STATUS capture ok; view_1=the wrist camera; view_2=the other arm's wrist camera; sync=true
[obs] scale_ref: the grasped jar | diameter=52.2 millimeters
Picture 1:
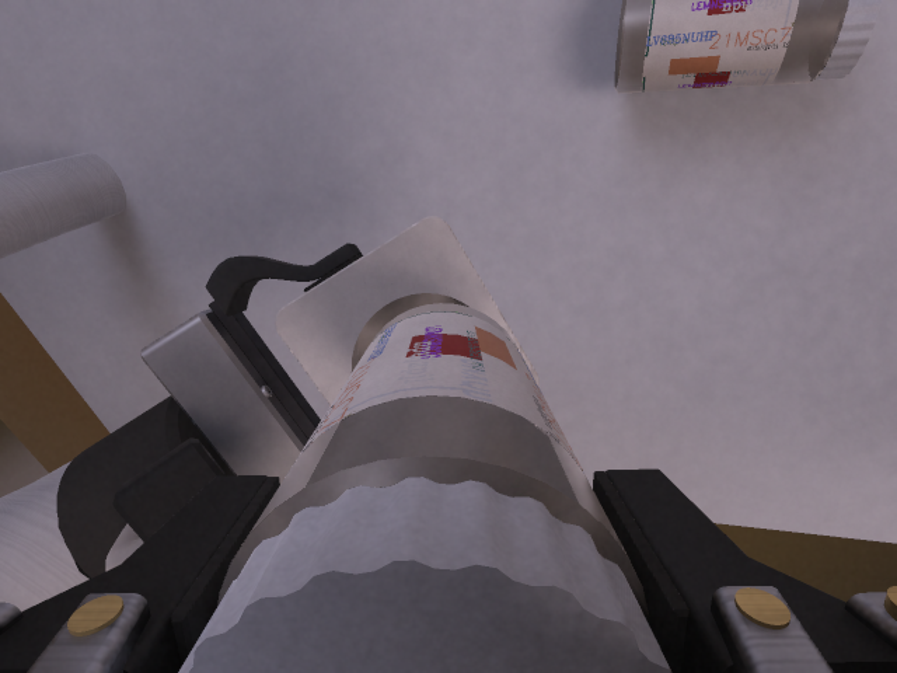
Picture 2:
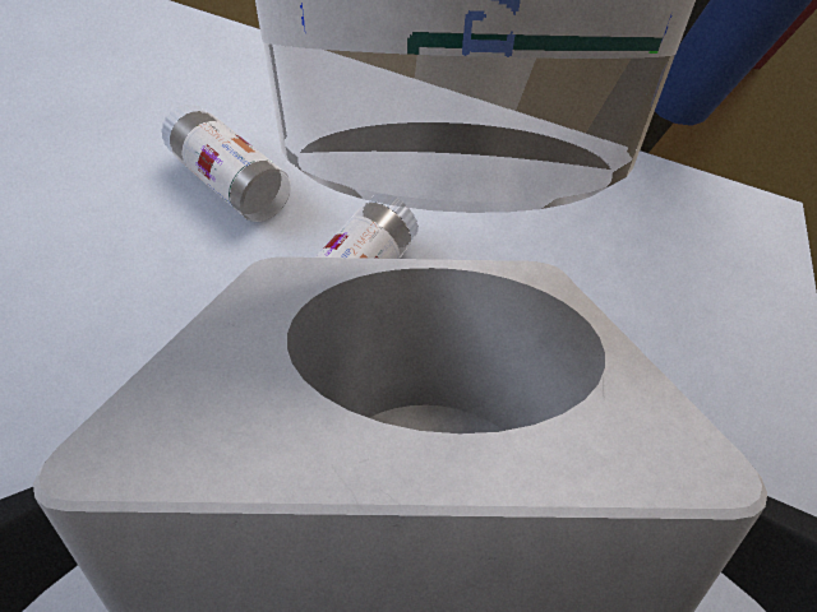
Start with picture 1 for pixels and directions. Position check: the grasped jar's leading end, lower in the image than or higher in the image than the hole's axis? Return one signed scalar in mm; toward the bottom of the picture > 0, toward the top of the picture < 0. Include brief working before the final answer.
Leading end at (443, 382), hole at (426, 367)
Gap along the axis ≈ 29.6 mm
Pushed straight in, it lands at (433, 363)
Its miss has a component of 3.9 px toward the top of the picture
Scale that way ≈ 2.56 px/mm
Offset = 3.9 / 2.56 = 1.5 mm
Answer: -1.5
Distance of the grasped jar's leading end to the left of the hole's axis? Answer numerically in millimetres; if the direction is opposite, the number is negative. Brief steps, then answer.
Leading end at (443, 382), hole at (426, 367)
Gap along the axis ≈ 29.6 mm
Pushed straight in, it lands at (433, 363)
Its miss has a component of 6.5 px right
Scale that way ≈ 2.6 px/mm
Offset = 6.5 / 2.6 = 2.5 mm
Answer: -2.5
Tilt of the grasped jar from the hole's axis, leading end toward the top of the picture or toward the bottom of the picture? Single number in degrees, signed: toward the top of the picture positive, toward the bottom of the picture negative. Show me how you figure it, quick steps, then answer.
Leading end at (443, 382)
50 mm back along its center line: (439, 462)
If it were straight, that would be at (473, 441)
The difference has a component of 20.7 px toward the bottom of the picture
At about 4.43 px/mm, that's 20.7 / 4.43 = 4.7 mm
Its back end leans asin(4.7 / 50) = 5° that way, so its leading end points toward the top of the picture
Answer: 5
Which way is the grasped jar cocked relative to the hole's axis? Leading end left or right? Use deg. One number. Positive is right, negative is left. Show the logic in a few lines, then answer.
Leading end at (443, 382)
50 mm back along its center line: (439, 462)
If it were straight, that would be at (473, 441)
The difference has a component of 33.0 px left
At about 4.62 px/mm, that's 33.0 / 4.62 = 7.1 mm
Its back end leans asin(7.1 / 50) = 8° that way, so its leading end points right
Answer: 8
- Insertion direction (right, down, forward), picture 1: [-0.13, -0.15, 0.98]
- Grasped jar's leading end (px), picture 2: (451, 153)
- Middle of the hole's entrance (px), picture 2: (441, 321)
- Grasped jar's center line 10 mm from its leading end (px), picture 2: (457, 81)
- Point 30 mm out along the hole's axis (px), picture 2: (453, 152)
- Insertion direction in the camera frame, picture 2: [-0.02, 0.89, 0.45]
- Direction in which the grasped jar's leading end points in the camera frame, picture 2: [-0.02, 0.80, 0.60]
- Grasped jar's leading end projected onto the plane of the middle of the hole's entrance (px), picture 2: (440, 314)
